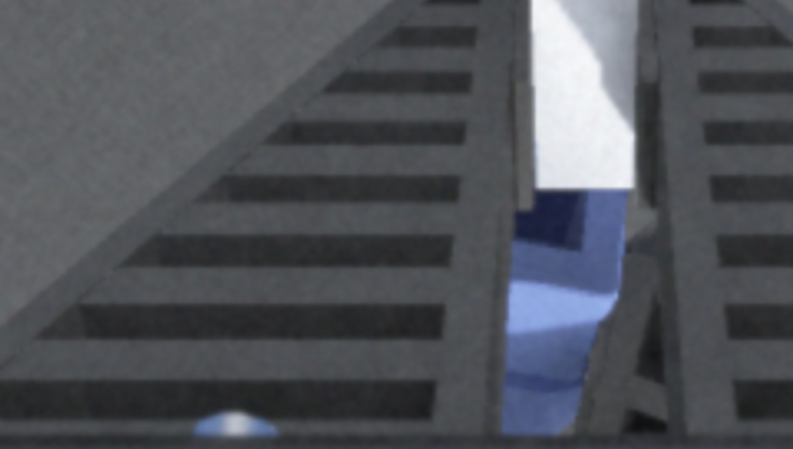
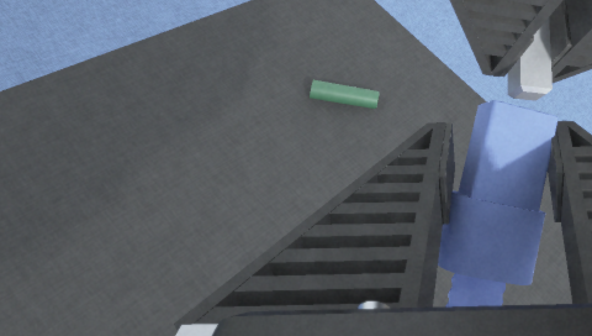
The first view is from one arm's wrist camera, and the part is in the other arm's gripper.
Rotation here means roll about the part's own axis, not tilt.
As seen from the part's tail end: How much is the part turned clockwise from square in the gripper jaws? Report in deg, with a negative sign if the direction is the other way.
15
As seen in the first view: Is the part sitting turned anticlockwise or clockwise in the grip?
Anticlockwise
